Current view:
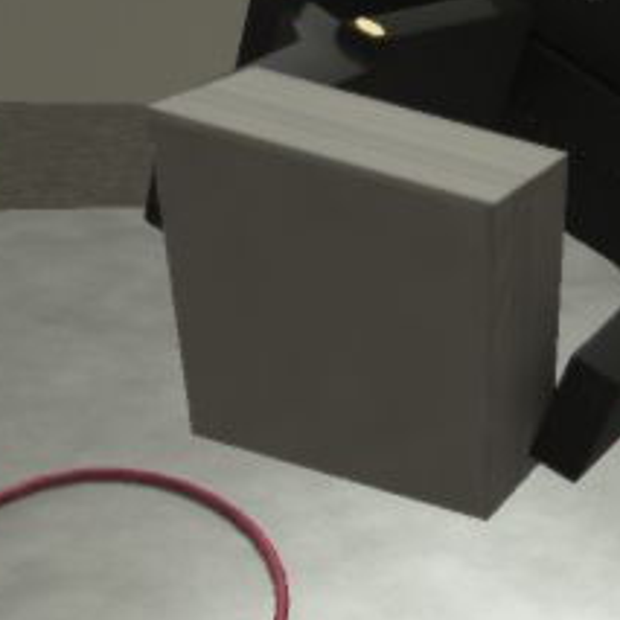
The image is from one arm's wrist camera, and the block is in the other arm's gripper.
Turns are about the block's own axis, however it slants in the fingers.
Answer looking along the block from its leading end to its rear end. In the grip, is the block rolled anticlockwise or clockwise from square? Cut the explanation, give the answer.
Anticlockwise

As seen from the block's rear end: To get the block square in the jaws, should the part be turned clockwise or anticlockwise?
Anticlockwise
